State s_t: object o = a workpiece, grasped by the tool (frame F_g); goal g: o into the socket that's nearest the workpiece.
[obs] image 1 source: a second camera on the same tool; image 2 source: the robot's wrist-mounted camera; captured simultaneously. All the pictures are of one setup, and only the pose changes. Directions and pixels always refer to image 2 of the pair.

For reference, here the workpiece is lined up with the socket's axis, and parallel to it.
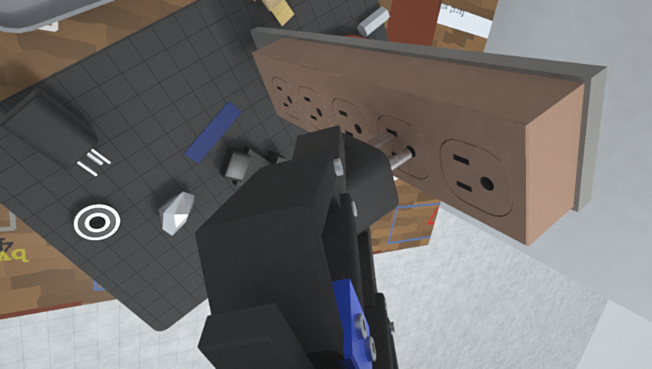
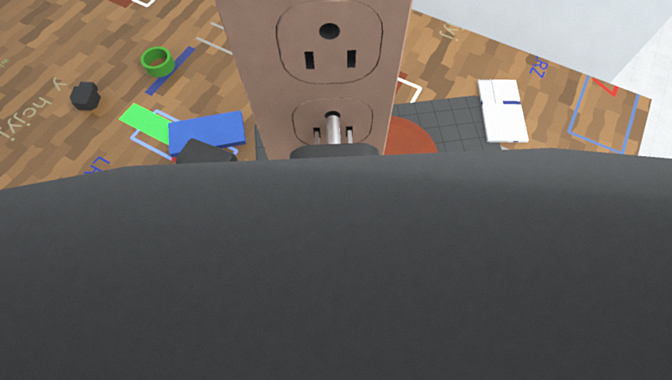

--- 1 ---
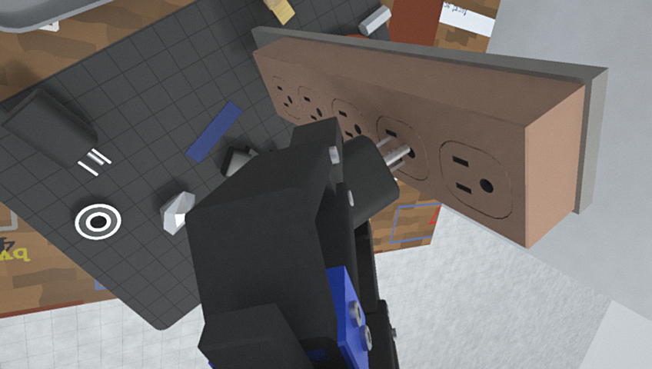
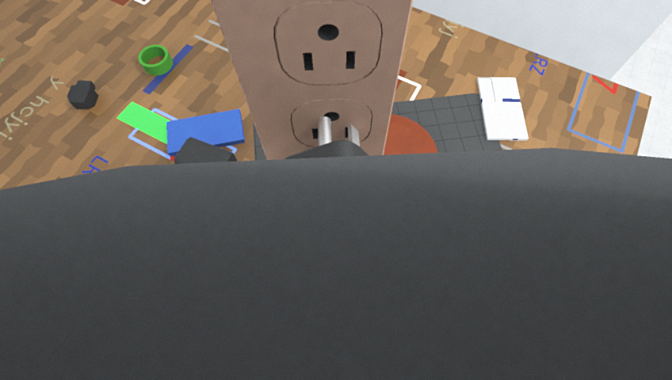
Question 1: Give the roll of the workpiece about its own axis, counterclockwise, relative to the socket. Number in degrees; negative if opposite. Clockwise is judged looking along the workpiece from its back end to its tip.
29
